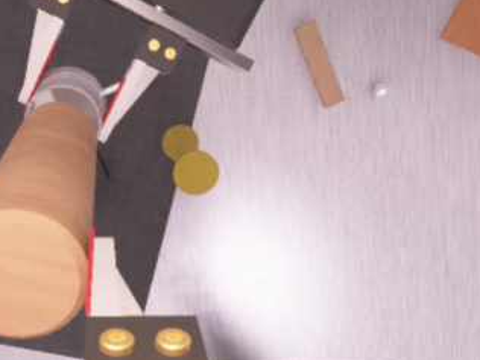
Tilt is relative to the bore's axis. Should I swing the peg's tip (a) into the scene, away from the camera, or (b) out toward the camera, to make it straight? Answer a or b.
b
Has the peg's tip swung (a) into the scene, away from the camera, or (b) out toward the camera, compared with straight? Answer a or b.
a
